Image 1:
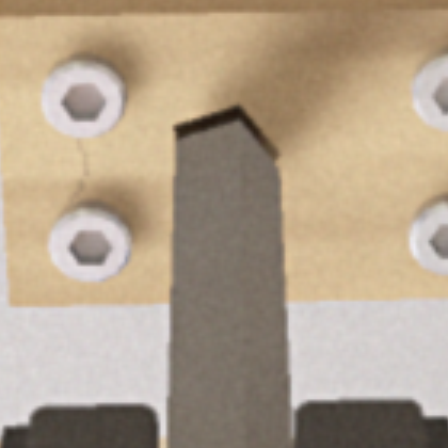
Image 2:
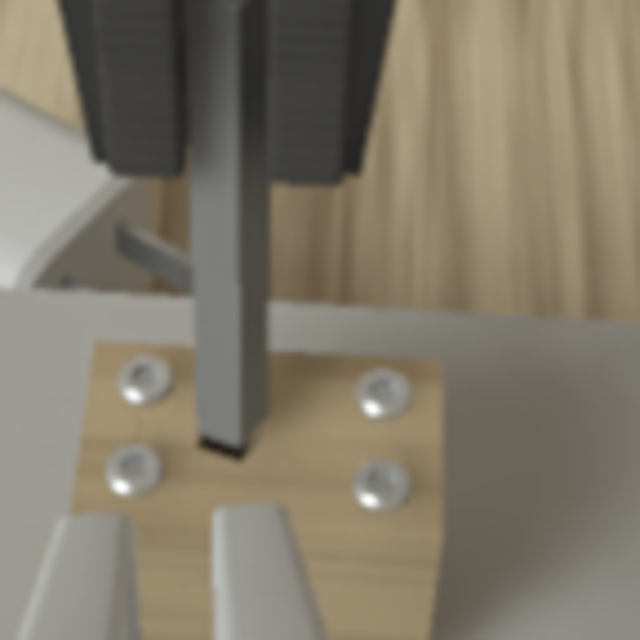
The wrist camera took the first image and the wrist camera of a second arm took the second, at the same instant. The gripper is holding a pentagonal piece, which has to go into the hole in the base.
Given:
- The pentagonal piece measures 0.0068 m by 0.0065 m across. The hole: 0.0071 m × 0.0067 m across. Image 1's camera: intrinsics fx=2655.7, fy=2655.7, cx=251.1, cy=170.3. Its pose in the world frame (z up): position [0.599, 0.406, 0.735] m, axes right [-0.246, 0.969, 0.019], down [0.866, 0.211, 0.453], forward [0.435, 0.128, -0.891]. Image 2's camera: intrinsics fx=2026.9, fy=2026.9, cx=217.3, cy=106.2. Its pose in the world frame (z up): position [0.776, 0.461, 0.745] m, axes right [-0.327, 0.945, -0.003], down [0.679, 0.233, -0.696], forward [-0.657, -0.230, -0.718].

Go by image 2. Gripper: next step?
It's lined up and straight, so guide it straight in.
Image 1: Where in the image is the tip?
(222,167)
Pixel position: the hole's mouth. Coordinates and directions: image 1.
(222,155)
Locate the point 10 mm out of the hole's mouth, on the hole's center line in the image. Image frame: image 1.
(223,231)
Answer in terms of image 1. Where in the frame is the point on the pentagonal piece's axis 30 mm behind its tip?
(224,430)
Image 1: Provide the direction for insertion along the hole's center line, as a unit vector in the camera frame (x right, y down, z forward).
[-0.02, -0.45, 0.89]
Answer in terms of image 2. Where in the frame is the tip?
(229,418)
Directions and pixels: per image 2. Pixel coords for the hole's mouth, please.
(229,430)
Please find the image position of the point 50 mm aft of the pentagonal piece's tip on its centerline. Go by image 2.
(226,33)
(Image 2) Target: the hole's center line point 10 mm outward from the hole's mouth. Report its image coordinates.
(230,366)
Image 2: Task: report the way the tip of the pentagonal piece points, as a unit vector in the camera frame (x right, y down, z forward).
[0.01, 0.69, 0.72]
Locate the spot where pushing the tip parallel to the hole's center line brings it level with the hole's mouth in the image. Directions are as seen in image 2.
(229,429)
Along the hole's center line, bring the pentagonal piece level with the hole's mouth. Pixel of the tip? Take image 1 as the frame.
(222,154)
